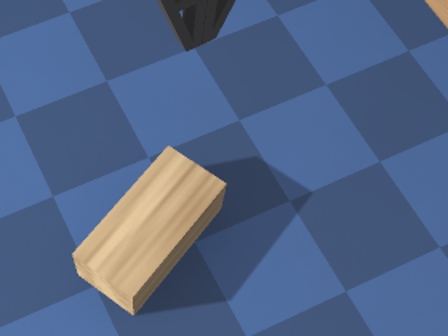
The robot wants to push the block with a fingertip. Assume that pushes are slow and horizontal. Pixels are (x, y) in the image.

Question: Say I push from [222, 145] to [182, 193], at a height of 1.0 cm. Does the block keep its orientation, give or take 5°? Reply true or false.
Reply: true
